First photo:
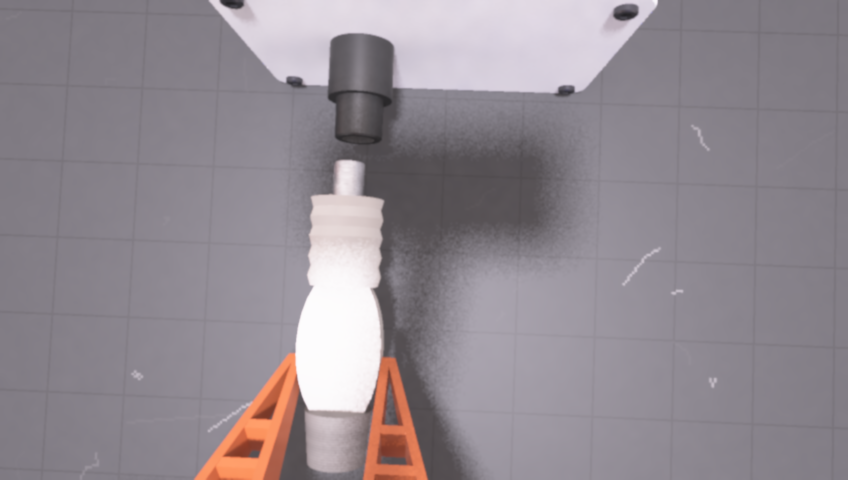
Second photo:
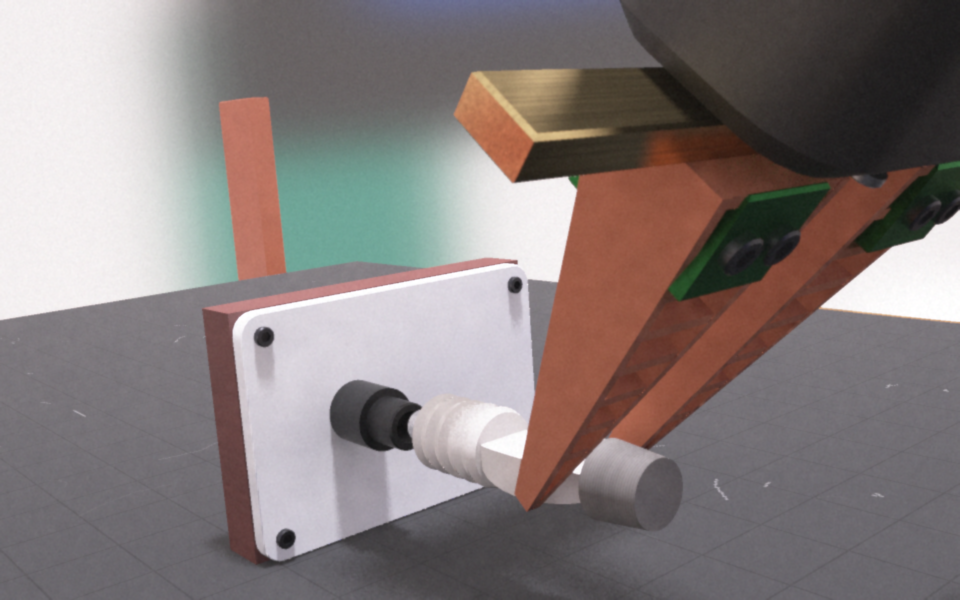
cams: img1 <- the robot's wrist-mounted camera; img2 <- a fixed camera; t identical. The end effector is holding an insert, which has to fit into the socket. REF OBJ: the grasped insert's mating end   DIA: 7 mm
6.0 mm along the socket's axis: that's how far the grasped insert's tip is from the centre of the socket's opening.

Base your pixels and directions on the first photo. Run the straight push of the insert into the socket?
Not yet. Move the insert 2 mm right and 2 mm to the far side. Then push it straight in.
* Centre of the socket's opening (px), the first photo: (358, 139)
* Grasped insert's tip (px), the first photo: (349, 163)
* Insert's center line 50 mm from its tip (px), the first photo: (339, 380)
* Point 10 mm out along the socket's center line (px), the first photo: (356, 181)
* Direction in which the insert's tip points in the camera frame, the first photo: [0.04, -1.00, 0.04]
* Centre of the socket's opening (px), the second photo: (410, 427)
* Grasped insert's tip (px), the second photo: (419, 424)
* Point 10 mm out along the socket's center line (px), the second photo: (436, 435)
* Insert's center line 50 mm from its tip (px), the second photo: (581, 472)
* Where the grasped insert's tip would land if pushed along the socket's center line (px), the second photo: (404, 420)
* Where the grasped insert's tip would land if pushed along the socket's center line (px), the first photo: (350, 137)
